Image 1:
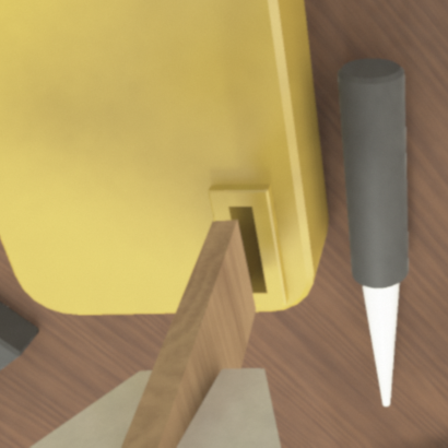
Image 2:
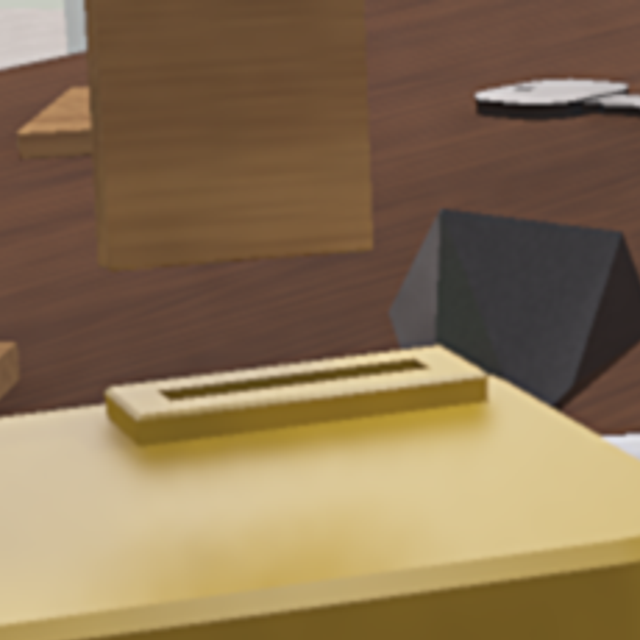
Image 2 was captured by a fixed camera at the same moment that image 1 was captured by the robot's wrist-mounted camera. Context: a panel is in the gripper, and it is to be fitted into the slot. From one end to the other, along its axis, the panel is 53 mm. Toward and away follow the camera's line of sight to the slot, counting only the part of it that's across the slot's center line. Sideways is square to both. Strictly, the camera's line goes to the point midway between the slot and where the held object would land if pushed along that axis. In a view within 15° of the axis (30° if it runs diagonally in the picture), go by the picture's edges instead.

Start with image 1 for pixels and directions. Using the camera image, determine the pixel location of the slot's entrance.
(248,251)
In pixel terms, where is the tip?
(235,266)
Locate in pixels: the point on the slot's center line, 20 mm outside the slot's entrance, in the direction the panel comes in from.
(220,314)
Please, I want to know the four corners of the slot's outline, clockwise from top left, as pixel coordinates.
(228,206), (252,206), (267,293), (245,293)
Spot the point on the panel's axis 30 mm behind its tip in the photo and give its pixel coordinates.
(196,387)
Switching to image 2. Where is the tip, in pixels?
(235,258)
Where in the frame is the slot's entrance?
(294,379)
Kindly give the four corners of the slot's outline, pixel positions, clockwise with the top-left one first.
(156,390), (414,357), (432,368), (170,401)
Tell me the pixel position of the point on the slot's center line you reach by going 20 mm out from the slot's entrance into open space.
(279,146)
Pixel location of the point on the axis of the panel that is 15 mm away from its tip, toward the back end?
(227,78)
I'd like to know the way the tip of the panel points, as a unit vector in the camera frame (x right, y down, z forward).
[0.06, 0.97, 0.26]
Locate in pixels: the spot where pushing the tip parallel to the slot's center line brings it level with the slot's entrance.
(244,383)
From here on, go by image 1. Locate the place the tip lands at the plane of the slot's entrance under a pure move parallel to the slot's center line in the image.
(249,235)
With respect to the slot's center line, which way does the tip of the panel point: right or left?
left
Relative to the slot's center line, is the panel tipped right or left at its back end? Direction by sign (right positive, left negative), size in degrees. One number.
+5
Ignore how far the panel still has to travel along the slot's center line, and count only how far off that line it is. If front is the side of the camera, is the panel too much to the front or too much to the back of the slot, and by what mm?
Too much to the front, 4.2 mm.
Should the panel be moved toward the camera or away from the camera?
away from the camera
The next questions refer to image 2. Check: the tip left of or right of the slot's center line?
left
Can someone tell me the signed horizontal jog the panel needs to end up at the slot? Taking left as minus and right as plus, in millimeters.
+4.3 mm
